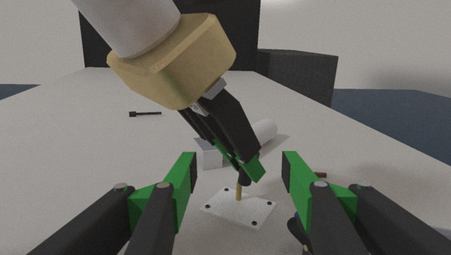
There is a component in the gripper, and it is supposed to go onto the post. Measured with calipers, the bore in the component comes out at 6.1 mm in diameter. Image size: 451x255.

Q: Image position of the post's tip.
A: (239, 182)
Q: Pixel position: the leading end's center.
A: (244, 182)
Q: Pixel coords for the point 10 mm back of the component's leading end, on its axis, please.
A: (246, 174)
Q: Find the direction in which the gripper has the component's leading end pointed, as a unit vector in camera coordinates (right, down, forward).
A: [-0.17, 0.86, 0.48]
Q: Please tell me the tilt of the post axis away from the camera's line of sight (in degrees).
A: 61°
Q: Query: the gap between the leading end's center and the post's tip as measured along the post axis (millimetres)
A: 2 mm
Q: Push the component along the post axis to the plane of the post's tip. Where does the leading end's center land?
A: (244, 183)
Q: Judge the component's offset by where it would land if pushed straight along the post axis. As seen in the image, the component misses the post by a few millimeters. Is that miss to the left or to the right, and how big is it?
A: To the right, 5 mm
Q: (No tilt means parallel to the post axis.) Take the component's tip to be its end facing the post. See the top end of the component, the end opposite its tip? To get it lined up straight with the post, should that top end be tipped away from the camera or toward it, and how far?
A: Away from the camera, 10 degrees.
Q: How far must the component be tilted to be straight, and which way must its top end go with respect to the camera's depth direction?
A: 10 degrees, top end away from the camera
